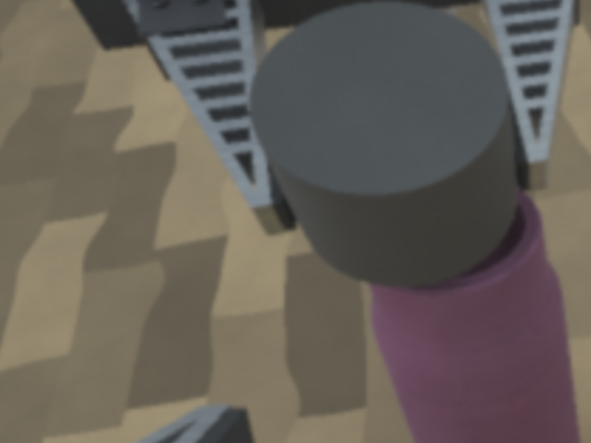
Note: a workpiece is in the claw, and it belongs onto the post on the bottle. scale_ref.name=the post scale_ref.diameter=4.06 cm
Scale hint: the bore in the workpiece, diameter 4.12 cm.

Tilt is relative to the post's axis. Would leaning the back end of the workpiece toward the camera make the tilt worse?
Yes
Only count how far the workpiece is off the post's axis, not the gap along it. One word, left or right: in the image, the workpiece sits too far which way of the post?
left
